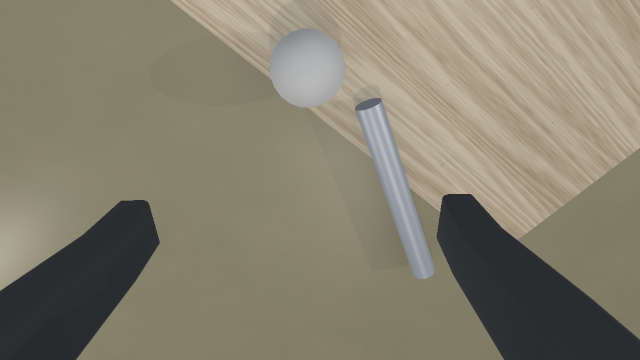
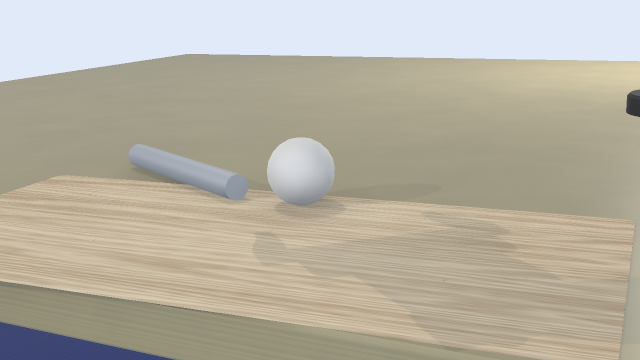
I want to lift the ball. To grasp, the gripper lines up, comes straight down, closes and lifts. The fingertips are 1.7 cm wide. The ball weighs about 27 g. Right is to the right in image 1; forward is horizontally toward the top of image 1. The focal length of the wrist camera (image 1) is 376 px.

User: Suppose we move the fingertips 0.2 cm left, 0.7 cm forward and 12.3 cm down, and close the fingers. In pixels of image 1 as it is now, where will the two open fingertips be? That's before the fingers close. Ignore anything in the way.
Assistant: (230, 94) and (380, 90)

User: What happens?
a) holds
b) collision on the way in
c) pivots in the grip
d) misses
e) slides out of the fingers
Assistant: a
